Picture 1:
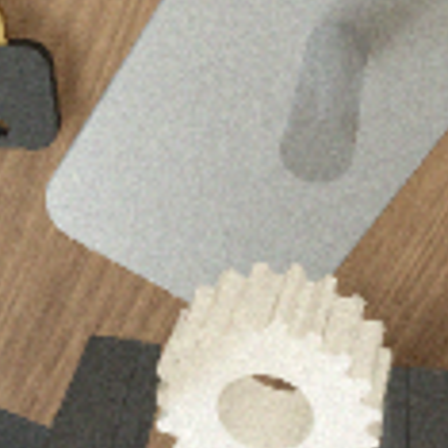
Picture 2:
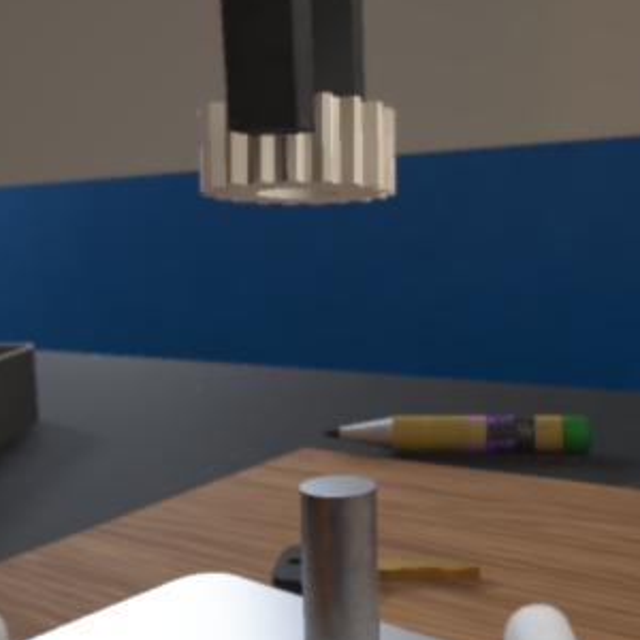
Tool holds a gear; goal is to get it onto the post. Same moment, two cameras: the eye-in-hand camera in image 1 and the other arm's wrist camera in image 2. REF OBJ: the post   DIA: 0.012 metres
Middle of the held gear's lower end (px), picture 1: (283, 354)
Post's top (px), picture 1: (316, 151)
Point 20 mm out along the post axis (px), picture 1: (303, 219)
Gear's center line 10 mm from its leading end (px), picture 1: (268, 403)
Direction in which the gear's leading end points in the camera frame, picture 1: [0.13, -0.48, 0.87]
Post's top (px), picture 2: (337, 485)
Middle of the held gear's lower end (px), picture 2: (298, 193)
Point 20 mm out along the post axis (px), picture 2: (334, 359)
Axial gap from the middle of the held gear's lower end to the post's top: 45.4 mm
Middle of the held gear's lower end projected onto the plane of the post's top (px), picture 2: (307, 485)
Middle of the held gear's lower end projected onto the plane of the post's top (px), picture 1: (317, 177)
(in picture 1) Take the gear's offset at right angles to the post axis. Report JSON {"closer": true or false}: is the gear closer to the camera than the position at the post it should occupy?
{"closer": false}
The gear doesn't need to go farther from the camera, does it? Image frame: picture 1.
No, it doesn't.
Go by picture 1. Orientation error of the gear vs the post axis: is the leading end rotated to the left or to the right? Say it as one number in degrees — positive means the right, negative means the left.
4.2
